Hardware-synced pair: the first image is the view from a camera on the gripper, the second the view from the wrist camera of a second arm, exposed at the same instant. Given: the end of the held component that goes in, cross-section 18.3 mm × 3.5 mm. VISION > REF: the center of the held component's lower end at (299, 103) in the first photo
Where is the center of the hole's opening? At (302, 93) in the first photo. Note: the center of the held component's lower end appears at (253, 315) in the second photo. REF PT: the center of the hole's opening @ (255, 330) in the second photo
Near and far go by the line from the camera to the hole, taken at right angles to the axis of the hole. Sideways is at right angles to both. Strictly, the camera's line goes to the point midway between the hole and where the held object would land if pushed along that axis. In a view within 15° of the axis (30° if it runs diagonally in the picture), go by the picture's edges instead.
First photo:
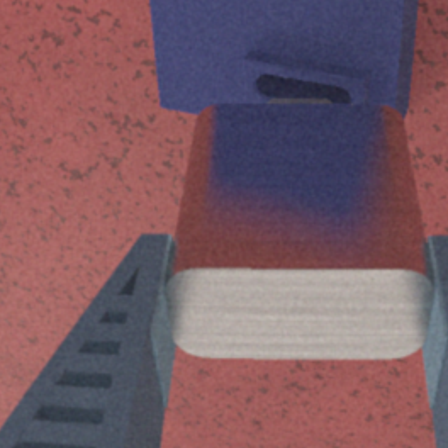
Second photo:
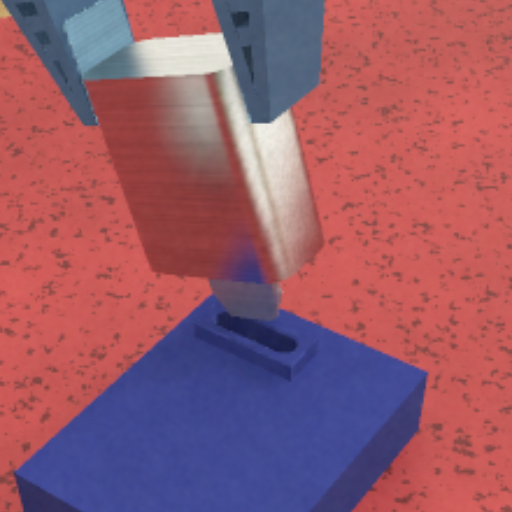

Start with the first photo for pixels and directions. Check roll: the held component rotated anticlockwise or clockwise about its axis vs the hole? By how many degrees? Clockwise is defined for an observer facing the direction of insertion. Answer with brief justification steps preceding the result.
Across its tip, its midline runs from (268, 103) to (331, 104)
Matched to the hole, that would run from (268, 103) to (331, 104)
So it's rolled about 0°
Answer: 0°
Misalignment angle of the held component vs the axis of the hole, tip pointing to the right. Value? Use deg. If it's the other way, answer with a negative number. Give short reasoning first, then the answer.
Tip at (299, 103)
50 mm back along its center line: (299, 286)
If it were straight, that would be at (195, 272)
The difference has a component of 94.7 px to the right
At about 6.67 px/mm, that's 94.7 / 6.67 = 14.2 mm
Its tail end leans asin(14.2 / 50) = 16° that way, so its tip points to the left
Answer: -16
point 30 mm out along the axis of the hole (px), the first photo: (247, 179)
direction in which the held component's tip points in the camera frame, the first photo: [0.01, -0.61, 0.79]
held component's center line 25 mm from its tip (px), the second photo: (221, 209)
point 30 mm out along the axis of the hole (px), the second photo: (255, 212)
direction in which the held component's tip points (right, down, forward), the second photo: [0.28, 0.75, 0.59]
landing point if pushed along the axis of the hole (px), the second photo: (253, 328)
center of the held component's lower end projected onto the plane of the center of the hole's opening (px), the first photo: (305, 94)
